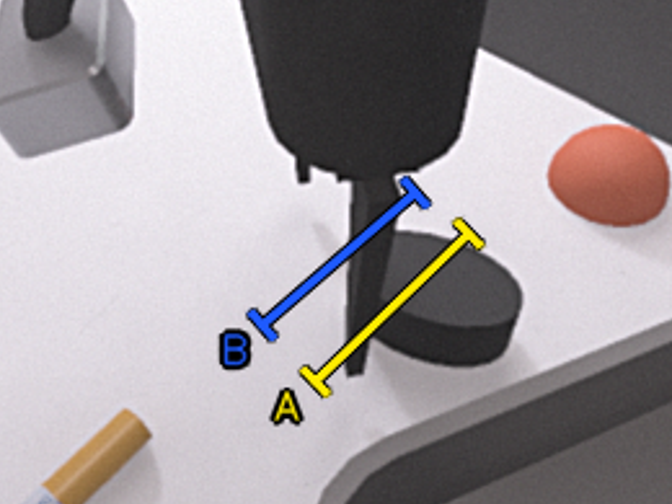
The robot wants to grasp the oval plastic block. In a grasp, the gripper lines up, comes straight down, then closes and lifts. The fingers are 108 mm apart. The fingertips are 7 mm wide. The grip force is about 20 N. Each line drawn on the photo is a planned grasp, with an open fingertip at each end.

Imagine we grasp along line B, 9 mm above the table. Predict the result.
The fingers miss it, and close on air.
